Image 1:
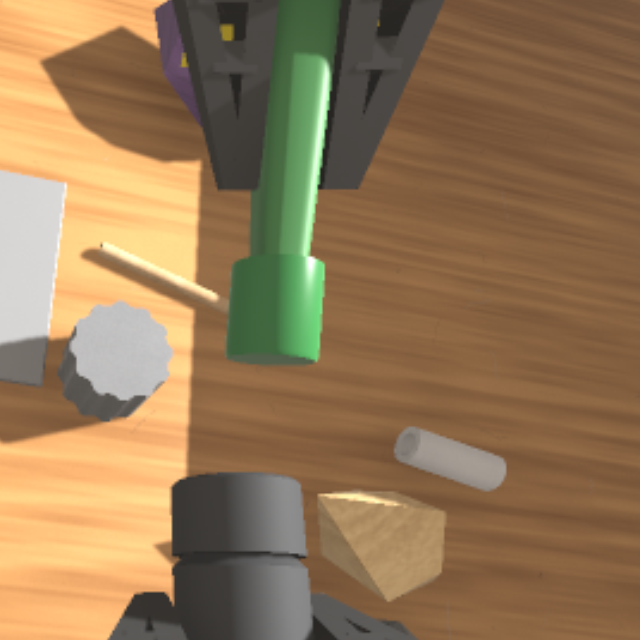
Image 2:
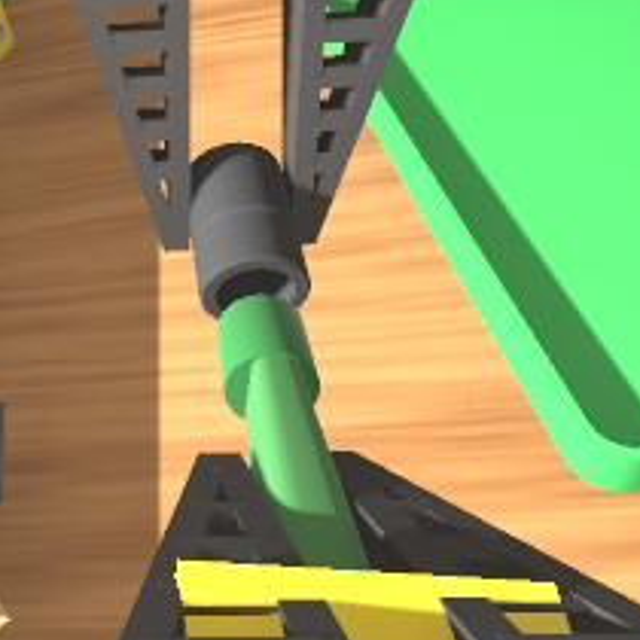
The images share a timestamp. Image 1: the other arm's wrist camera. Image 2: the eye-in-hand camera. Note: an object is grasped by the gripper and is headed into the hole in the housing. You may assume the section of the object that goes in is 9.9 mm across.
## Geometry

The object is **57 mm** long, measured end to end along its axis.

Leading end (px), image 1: (270, 360)
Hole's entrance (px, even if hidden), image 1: (234, 484)
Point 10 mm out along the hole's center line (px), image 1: (229, 403)
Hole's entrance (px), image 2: (255, 294)
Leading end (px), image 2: (259, 327)
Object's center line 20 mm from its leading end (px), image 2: (286, 462)
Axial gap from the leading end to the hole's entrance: 1.21 cm
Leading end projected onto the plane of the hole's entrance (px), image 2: (243, 249)
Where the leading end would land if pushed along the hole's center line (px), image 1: (278, 468)
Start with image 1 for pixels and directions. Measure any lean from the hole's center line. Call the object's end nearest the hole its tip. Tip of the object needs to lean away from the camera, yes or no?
No
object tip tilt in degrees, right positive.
-7
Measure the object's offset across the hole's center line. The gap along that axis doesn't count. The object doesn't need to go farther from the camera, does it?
Yes, it does.
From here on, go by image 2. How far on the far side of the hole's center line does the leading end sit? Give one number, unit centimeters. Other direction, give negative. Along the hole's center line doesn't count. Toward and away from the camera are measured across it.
-0.95
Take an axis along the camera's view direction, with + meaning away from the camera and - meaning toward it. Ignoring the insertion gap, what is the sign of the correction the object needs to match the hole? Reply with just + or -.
+
